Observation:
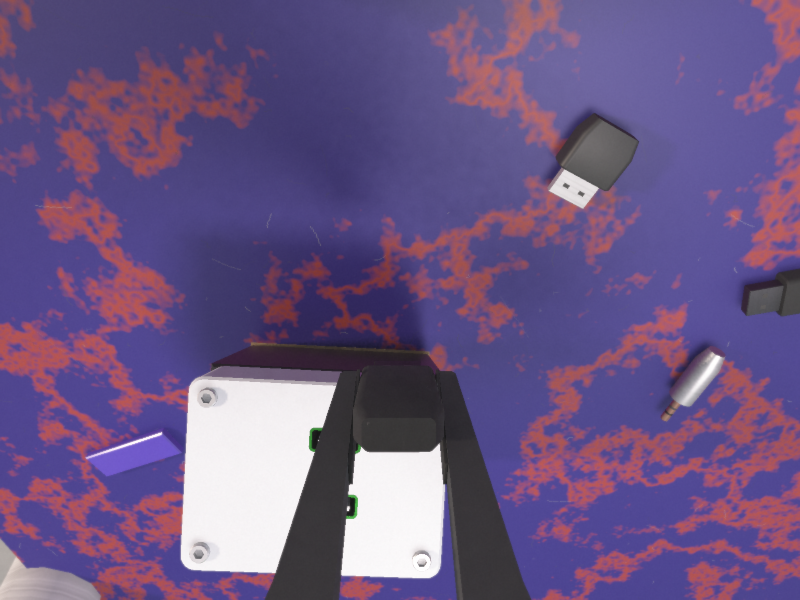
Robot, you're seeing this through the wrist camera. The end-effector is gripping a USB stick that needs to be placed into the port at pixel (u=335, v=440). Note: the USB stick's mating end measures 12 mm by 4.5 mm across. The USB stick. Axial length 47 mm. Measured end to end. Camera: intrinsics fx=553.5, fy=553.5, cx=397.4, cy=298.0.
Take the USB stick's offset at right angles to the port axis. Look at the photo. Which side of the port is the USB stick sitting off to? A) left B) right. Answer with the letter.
B
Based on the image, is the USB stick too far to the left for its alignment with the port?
No
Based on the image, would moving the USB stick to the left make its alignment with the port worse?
No
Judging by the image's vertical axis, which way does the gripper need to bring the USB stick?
Down
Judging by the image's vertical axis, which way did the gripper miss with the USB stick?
Up
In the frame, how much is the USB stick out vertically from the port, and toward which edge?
20.6 mm, toward the top edge
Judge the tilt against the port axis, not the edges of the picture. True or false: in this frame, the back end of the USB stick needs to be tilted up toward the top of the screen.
True
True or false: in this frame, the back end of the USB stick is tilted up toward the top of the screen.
False
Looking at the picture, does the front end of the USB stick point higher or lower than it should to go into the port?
higher
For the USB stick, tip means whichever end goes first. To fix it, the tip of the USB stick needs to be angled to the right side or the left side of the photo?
It needs to be angled to the left side.
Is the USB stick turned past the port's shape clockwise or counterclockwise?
counterclockwise
